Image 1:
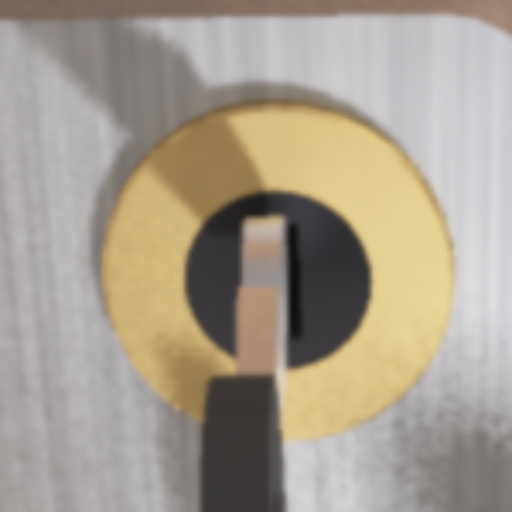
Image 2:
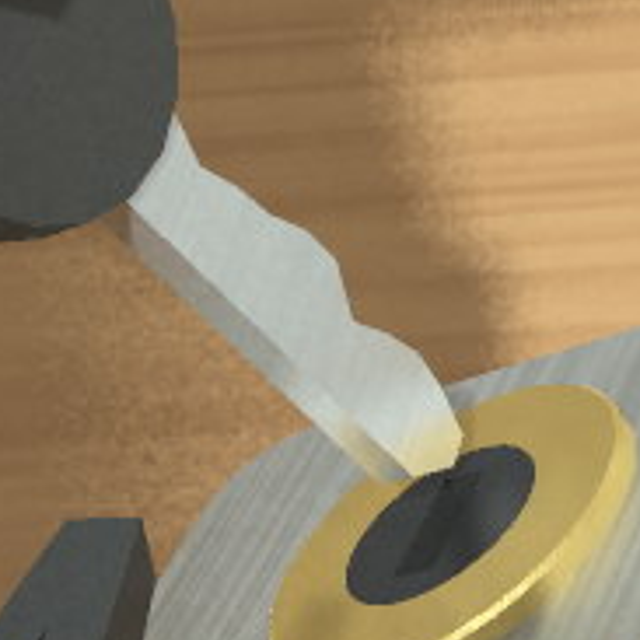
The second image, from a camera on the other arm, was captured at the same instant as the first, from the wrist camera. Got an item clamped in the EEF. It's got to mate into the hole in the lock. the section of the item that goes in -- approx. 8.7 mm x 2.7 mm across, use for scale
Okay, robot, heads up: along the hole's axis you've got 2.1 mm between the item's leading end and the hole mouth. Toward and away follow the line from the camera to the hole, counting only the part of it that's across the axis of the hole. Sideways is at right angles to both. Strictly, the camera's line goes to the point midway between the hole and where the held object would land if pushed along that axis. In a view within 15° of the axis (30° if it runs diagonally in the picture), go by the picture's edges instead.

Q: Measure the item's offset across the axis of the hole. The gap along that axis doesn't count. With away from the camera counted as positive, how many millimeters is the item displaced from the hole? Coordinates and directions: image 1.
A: -4.5 mm
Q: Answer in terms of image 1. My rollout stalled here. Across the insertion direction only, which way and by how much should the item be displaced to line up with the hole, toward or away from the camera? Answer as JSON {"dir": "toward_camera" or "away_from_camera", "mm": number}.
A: {"dir": "away_from_camera", "mm": 4.5}
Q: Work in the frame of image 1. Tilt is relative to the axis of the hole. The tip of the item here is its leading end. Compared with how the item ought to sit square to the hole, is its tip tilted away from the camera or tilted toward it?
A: Toward it
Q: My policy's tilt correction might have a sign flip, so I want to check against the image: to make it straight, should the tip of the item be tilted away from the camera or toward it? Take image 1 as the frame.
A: The tip should be tilted away from the camera.
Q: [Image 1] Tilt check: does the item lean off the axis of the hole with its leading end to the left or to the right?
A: left
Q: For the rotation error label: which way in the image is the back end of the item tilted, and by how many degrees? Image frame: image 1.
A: Right, 4.2°
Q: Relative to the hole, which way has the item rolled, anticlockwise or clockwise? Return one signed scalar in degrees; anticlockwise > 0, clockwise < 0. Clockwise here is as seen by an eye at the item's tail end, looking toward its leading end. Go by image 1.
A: 0.0
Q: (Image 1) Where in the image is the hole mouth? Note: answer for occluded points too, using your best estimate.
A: x=278, y=282
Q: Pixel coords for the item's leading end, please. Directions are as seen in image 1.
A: x=267, y=233
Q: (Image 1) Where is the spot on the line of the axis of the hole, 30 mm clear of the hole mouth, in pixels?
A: x=249, y=444
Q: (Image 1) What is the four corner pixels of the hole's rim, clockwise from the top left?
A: x=253, y=223, x=298, y=223, x=302, y=339, x=258, y=339
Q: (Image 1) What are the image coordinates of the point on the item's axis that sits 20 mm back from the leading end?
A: x=259, y=383
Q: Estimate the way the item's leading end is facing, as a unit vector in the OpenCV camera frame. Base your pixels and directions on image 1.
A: [0.00, -0.65, 0.76]
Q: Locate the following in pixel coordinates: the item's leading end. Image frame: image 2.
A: x=441, y=455
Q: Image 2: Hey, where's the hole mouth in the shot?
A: x=439, y=523
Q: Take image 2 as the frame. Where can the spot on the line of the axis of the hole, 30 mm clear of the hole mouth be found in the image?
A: x=153, y=161
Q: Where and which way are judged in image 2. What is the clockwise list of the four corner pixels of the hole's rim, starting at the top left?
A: x=445, y=480, x=485, y=469, x=433, y=569, x=392, y=579
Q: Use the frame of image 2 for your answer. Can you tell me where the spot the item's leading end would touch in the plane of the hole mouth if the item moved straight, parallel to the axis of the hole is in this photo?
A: x=459, y=477
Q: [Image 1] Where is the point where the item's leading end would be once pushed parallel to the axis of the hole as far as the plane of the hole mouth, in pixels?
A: x=268, y=224
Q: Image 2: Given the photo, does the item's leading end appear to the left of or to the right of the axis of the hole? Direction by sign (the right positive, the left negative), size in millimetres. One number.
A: 2.9
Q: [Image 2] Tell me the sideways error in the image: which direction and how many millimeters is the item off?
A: Right, 2.9 mm
